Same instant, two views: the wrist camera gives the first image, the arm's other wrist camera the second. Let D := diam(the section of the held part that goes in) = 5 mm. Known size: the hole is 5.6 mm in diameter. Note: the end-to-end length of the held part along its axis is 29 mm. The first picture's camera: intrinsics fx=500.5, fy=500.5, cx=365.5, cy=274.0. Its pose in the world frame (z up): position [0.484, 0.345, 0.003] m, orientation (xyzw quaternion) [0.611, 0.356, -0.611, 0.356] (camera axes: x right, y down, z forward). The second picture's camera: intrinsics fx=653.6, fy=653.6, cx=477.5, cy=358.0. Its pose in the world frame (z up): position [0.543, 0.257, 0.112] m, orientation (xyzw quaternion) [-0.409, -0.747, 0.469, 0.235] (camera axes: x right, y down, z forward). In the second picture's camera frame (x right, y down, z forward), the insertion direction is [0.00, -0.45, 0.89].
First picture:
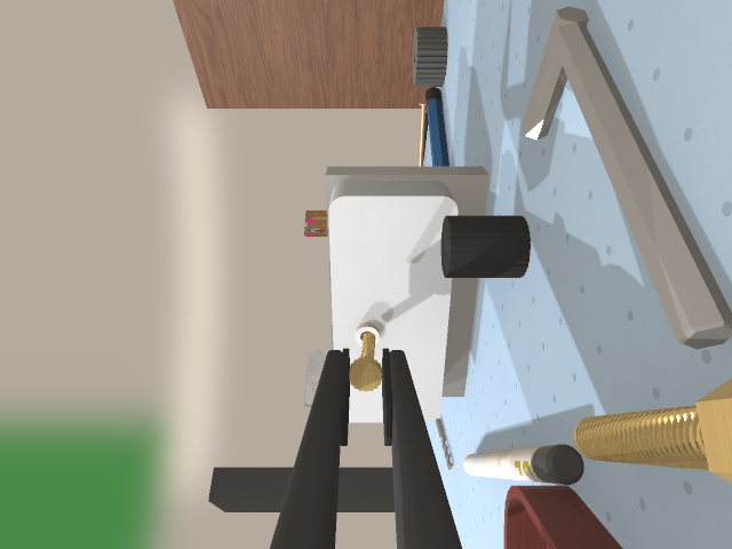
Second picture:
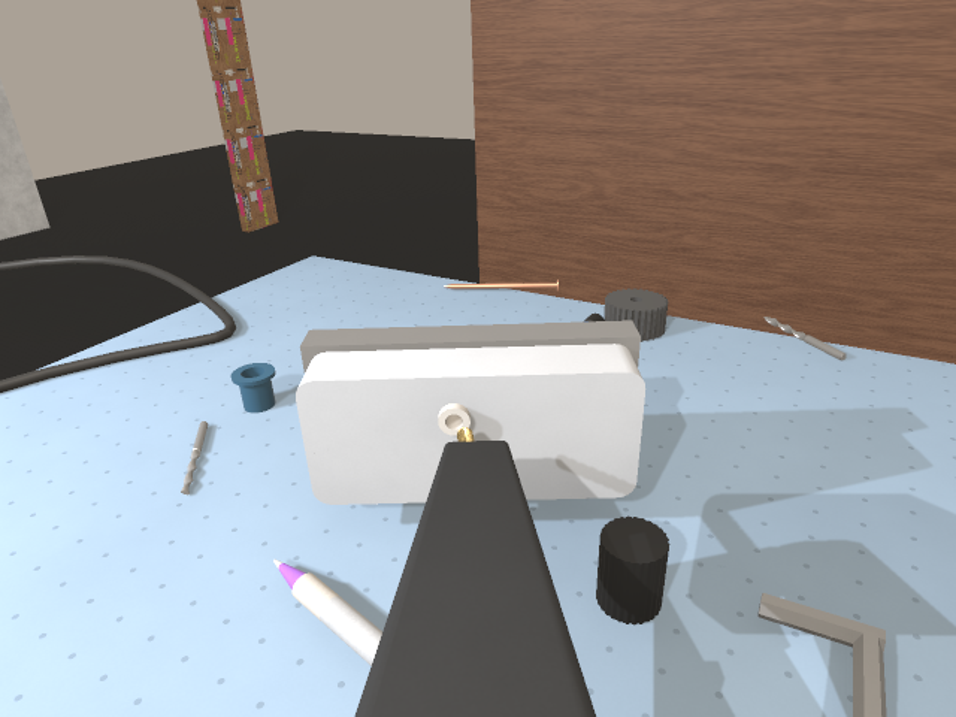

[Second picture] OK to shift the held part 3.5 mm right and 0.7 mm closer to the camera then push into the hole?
Not yet. That move goes the wrong way. Swing the held part's back end 5.4 deg left and 3.8 deg farther from the camera, pivoting on its tip. Move the held part 3.5 mm left and 0.7 mm closer to the camera. Then guide it straight in.
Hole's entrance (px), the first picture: [367, 337]
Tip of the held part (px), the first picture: [369, 337]
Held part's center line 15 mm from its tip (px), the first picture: [367, 356]
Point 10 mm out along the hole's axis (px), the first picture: [367, 351]
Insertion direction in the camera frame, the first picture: [0.00, -0.45, 0.89]
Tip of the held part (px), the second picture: [464, 434]
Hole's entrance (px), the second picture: [454, 422]
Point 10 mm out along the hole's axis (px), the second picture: [453, 440]
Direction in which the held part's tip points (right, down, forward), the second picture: [-0.10, -0.39, 0.91]
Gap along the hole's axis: 5.4 mm
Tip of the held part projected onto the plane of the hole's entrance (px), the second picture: [465, 424]
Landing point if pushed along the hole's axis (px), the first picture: [369, 330]
